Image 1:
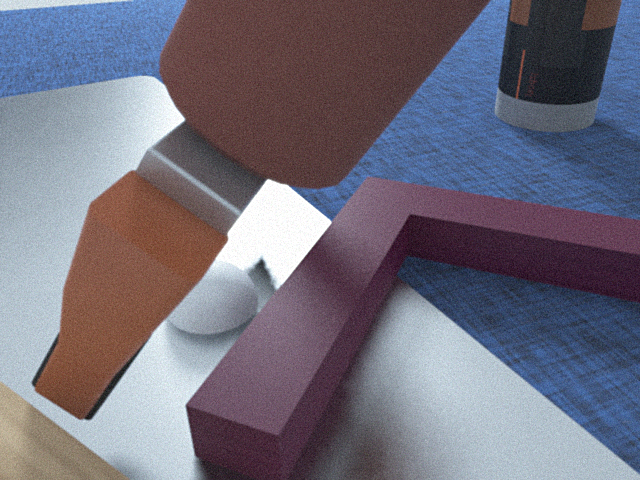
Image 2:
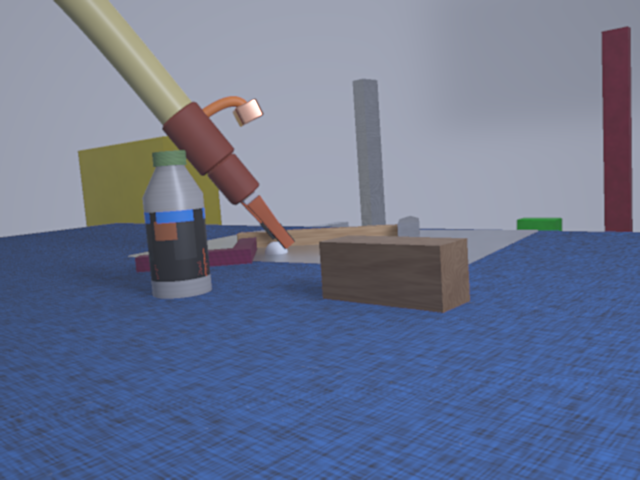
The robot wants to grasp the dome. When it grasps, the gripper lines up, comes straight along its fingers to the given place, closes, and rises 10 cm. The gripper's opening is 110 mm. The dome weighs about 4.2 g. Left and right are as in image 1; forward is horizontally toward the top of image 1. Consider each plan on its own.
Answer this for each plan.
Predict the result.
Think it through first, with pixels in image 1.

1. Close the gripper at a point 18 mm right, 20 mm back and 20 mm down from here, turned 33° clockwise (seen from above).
Open fingertips: [57, 444] and [356, 275]
Their height above the table: -3 mm
Way in: a finger hits the hammer at [43, 461].
Answer: A finger hits the hammer on the way in.

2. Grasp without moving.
Open fingertips: [80, 377] and [238, 184]
Their height above the table: 16 mm
Way in: clear.
The fingers overlap it by 3 mm from their tips.
They meet a corner or a slope.
That's too steep for friction to hold.
Answer: It slips out of the fingers as they lift.
